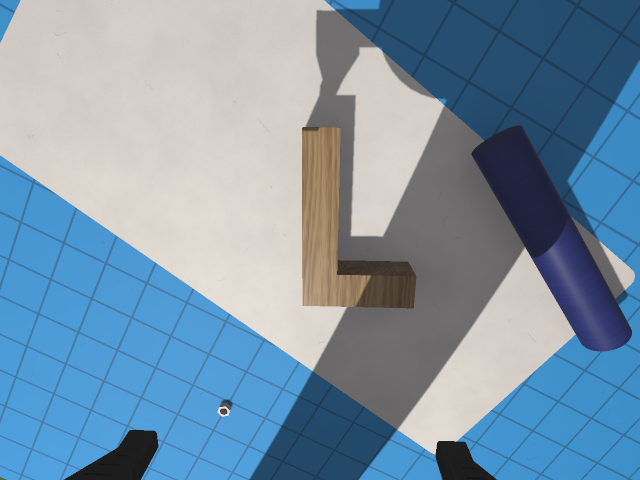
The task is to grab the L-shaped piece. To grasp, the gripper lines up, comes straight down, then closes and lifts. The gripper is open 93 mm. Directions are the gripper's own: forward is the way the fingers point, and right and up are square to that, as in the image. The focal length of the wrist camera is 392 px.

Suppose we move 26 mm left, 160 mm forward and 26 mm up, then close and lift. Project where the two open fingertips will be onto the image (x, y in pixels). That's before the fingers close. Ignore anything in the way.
(213, 234) and (345, 237)

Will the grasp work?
Yes

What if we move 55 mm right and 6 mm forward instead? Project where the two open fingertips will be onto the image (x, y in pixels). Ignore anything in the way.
(321, 432) and (593, 441)
